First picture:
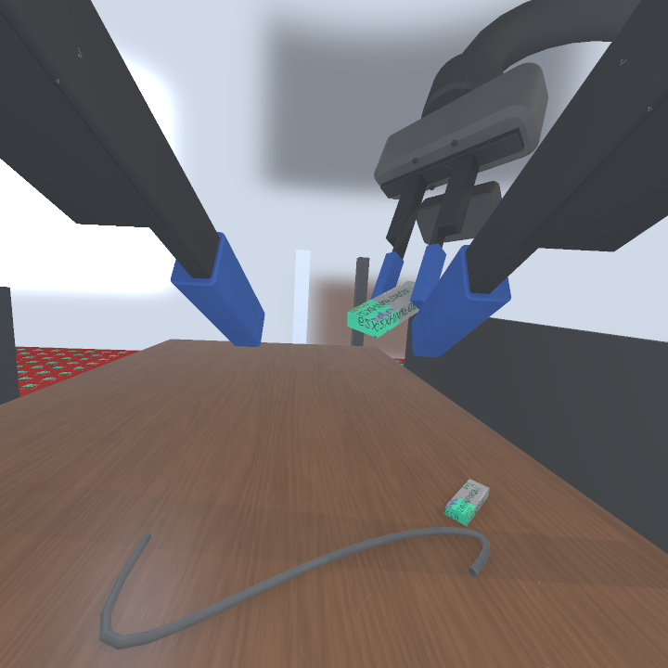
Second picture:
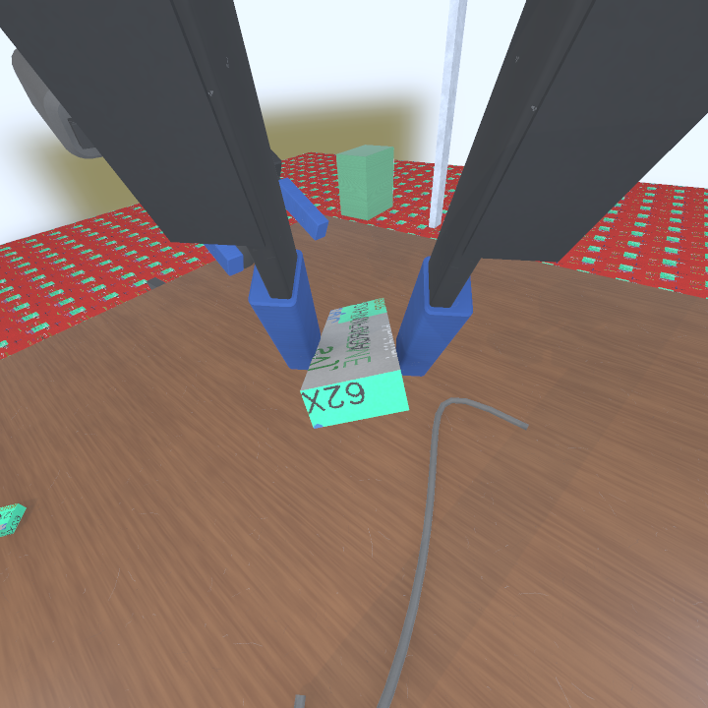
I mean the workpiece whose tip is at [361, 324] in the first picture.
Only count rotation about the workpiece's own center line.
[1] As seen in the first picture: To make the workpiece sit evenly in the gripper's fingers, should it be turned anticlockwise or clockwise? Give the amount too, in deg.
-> Anticlockwise, 17 degrees
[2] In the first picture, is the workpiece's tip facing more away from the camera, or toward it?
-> Toward
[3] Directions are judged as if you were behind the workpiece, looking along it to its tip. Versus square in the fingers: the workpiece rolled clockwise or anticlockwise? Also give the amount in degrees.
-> Anticlockwise, 17 degrees
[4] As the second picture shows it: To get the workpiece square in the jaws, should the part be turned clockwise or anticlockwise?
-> Clockwise
